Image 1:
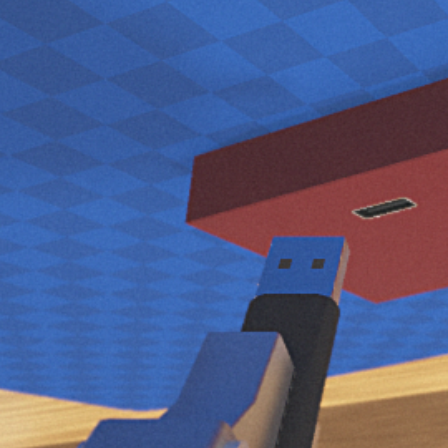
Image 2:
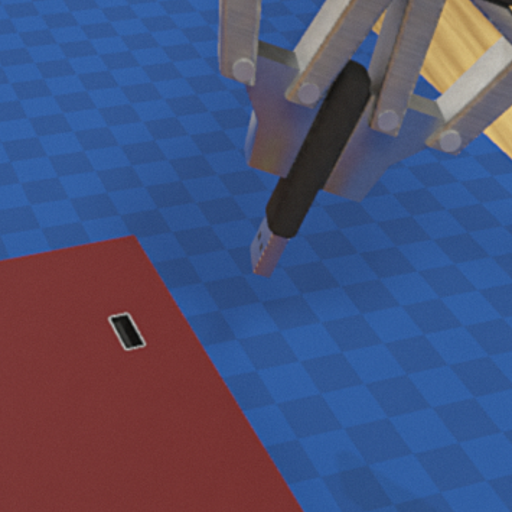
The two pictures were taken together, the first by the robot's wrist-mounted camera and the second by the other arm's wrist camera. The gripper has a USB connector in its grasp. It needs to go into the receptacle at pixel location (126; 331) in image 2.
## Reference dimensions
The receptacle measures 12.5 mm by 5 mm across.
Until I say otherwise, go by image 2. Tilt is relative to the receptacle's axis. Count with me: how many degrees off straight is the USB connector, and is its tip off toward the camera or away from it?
6.9 degrees, toward the camera.
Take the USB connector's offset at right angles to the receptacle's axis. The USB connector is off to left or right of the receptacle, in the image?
Right
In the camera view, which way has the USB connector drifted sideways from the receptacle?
To the right
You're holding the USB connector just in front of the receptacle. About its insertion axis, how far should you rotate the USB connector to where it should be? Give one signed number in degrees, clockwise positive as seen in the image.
-22.9°
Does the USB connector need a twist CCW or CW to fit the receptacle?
It needs a 22.9° twist CCW.
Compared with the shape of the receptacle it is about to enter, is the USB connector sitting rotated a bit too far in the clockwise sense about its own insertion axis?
Yes
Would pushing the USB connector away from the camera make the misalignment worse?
Yes
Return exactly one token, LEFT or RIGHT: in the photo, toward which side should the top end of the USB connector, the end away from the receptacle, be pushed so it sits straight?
LEFT
